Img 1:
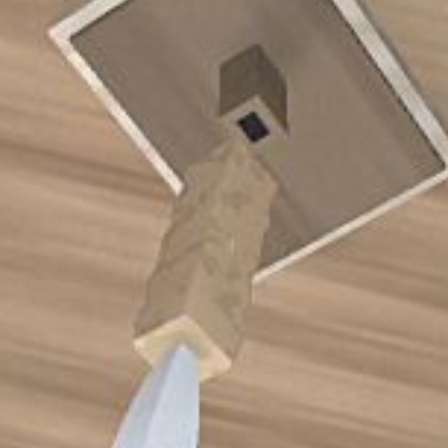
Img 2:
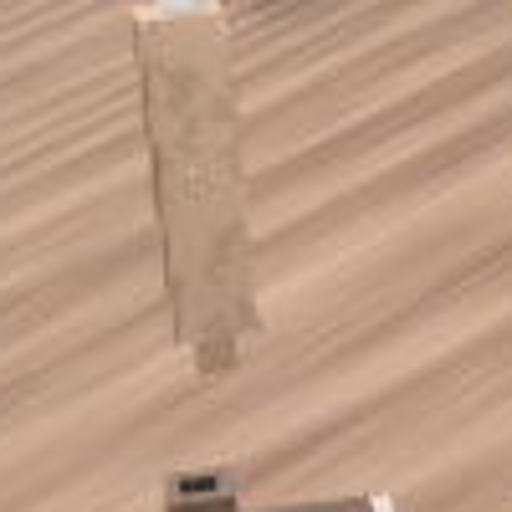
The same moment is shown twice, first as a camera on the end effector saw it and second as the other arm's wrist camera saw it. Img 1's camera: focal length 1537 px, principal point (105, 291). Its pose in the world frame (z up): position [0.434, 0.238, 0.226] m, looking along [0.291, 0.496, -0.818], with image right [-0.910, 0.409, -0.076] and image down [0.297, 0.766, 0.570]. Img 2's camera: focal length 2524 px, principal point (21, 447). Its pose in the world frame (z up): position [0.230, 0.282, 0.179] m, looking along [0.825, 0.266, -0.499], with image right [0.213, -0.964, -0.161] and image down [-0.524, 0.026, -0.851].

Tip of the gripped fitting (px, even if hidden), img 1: (236, 158)
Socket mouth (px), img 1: (253, 127)
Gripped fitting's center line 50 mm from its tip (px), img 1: (167, 407)
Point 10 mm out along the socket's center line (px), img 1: (253, 161)
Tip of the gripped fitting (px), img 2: (218, 367)
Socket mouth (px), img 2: (198, 484)
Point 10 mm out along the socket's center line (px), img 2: (187, 410)
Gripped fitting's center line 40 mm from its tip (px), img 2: (177, 16)
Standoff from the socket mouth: 14.9 mm
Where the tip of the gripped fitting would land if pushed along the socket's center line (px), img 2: (233, 479)
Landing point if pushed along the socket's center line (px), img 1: (237, 107)
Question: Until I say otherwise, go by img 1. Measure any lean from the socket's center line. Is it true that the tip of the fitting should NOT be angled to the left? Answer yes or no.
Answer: no
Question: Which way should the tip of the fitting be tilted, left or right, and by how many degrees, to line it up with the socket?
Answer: Left, 9 degrees
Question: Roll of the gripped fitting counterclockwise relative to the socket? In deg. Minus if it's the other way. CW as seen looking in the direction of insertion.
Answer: 4
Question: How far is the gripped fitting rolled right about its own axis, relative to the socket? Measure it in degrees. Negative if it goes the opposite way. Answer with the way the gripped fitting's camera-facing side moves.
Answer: -4
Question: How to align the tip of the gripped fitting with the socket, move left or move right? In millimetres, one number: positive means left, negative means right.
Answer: -2.4
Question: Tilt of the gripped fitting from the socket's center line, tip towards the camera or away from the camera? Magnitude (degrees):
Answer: Towards, 4 degrees
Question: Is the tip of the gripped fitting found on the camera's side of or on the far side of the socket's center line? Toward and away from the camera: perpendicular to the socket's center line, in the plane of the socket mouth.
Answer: Camera's side
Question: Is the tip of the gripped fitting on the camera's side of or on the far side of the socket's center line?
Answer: Camera's side
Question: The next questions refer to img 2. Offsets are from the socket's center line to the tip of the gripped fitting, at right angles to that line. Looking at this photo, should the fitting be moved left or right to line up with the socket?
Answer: It should be moved left.
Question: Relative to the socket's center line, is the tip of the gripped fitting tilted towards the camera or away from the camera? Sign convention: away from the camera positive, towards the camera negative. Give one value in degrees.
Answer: -10
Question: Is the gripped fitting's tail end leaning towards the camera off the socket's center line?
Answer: No
